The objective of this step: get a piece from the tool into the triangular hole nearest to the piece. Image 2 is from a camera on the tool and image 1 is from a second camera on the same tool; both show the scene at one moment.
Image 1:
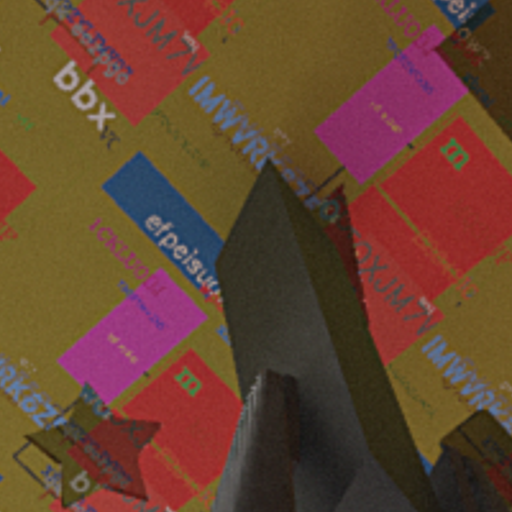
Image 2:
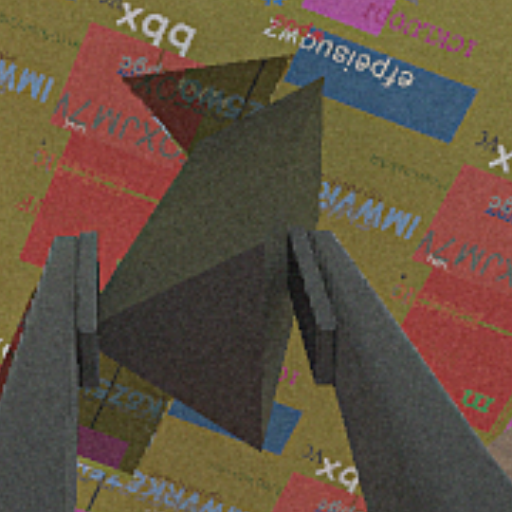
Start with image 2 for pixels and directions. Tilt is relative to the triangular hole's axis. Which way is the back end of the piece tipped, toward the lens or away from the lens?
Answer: Toward the lens
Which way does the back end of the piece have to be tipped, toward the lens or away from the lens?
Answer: Away from the lens
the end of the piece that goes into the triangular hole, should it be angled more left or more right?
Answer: left
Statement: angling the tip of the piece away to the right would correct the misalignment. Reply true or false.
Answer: false
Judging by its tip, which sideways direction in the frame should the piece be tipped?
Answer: Left
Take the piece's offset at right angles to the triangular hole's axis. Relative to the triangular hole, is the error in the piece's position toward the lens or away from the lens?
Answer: Away from the lens
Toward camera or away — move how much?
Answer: 6 mm toward the camera.
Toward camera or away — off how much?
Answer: 6 mm away from the camera.
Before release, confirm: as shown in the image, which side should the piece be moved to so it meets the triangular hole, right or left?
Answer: Left
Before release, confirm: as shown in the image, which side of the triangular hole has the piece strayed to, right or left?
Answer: Right
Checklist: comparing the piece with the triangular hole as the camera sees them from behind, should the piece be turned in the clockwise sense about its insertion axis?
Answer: Yes
